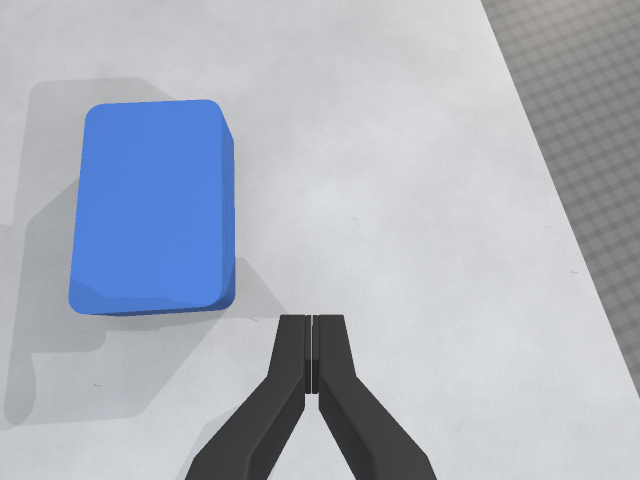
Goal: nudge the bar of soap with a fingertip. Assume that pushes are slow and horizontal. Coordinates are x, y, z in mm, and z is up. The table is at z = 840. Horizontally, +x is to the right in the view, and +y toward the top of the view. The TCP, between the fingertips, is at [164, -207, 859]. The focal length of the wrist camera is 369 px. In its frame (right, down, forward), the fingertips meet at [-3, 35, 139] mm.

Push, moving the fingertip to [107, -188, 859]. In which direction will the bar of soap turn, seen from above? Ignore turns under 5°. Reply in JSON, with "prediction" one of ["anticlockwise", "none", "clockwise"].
{"prediction": "clockwise"}
